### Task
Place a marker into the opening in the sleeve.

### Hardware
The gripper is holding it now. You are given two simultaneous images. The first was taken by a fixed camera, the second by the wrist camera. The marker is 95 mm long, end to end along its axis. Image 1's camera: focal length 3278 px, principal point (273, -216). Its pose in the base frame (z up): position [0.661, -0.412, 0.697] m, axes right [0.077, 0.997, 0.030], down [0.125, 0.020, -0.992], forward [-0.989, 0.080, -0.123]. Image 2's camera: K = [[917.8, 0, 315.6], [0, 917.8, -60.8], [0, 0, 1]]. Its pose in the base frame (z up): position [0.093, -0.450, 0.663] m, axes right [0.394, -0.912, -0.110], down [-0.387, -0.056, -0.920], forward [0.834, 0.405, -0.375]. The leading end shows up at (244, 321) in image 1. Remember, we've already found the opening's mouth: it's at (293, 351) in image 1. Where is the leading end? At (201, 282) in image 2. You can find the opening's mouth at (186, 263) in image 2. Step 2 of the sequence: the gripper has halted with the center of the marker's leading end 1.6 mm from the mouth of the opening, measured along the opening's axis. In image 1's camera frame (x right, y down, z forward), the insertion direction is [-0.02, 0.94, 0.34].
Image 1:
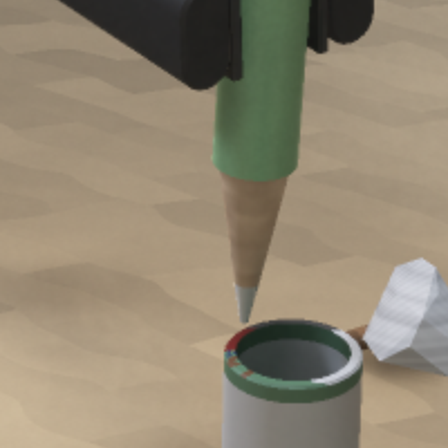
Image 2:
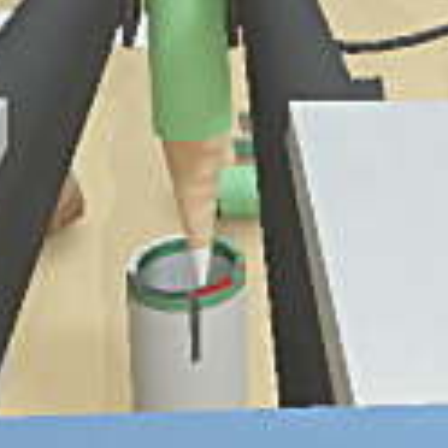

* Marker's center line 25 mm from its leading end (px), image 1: (254, 170)
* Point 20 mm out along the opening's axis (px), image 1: (297, 229)
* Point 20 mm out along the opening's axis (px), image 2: (182, 154)
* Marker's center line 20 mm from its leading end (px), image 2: (195, 165)
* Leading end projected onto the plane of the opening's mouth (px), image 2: (202, 291)
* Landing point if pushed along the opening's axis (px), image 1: (243, 331)
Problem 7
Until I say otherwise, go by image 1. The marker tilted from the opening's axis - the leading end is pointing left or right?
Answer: Left
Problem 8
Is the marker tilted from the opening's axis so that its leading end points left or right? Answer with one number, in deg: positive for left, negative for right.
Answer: 2
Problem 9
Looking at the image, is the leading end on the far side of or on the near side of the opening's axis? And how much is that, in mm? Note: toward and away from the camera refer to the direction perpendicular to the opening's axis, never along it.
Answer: 5.8 mm to the far side
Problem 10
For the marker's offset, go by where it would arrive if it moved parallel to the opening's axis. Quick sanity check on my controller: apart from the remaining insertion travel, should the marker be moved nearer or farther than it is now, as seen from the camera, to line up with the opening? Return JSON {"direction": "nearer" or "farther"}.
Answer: {"direction": "nearer"}
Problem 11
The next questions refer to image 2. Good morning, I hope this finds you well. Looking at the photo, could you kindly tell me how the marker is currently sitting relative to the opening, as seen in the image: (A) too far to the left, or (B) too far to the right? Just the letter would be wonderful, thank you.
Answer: B
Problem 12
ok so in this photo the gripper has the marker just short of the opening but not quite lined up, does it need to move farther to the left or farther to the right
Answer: farther to the left
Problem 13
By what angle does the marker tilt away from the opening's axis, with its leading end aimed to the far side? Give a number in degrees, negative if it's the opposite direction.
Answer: -2
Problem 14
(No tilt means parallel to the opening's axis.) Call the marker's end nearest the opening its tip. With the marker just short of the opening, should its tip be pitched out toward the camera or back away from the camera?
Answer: Back away from the camera
